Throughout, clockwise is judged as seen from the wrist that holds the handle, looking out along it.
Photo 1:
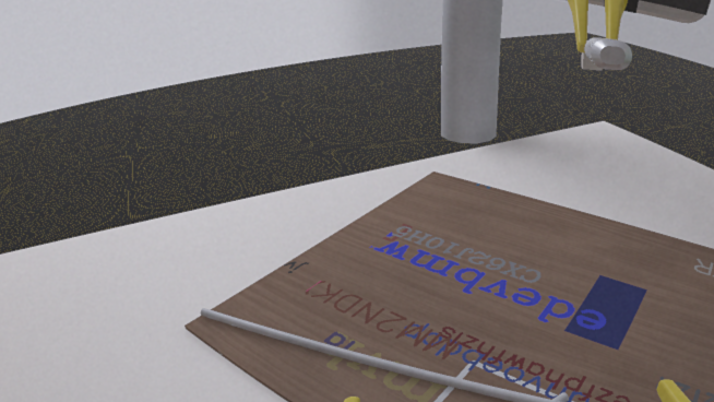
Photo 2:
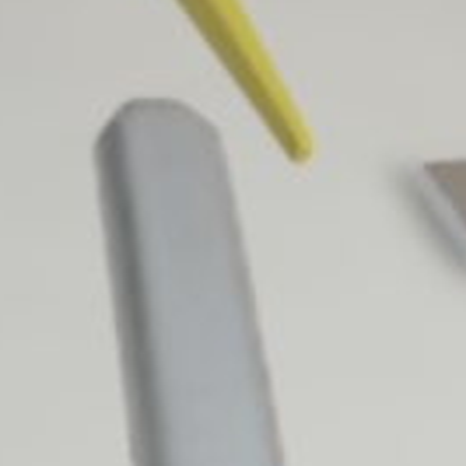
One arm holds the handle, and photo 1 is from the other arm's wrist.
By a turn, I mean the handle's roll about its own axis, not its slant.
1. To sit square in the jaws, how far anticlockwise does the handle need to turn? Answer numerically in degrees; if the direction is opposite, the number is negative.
6
